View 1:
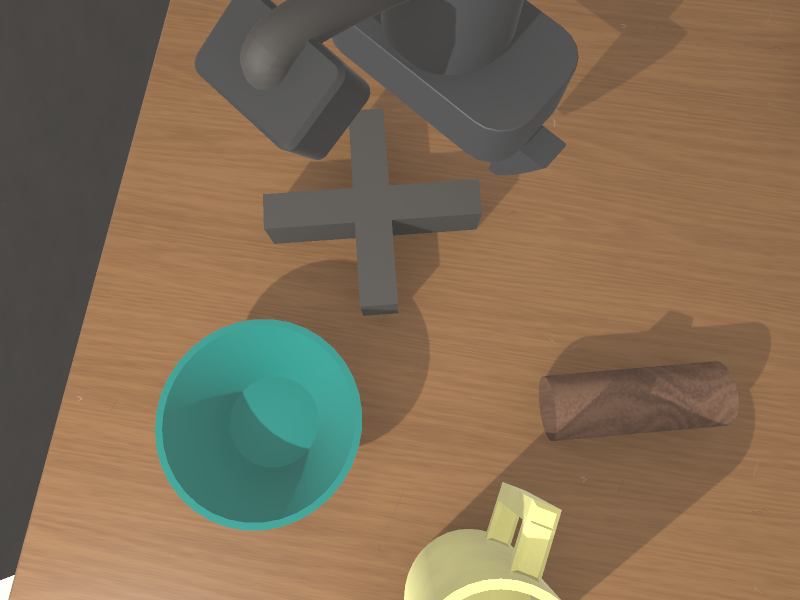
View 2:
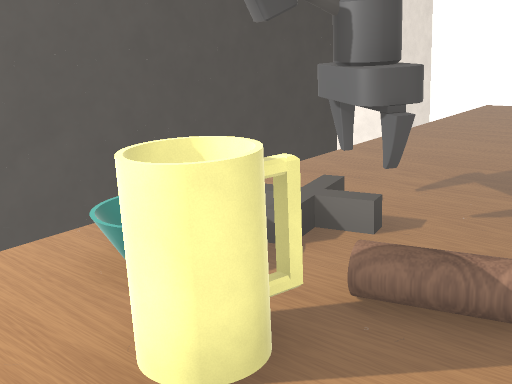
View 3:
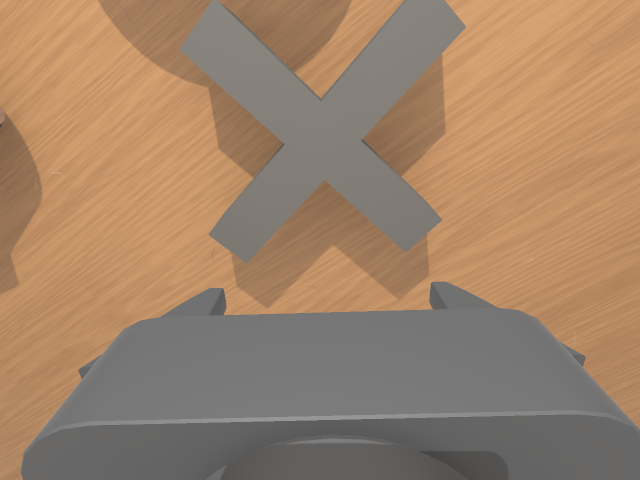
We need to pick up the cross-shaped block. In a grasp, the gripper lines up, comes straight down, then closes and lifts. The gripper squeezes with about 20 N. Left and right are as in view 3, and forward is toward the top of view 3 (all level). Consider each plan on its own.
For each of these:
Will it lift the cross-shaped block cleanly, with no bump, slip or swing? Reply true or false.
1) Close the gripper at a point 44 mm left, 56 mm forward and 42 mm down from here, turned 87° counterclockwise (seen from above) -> false
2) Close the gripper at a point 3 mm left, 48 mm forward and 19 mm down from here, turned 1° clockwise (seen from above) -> false
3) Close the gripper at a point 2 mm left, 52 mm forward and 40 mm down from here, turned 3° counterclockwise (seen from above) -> true
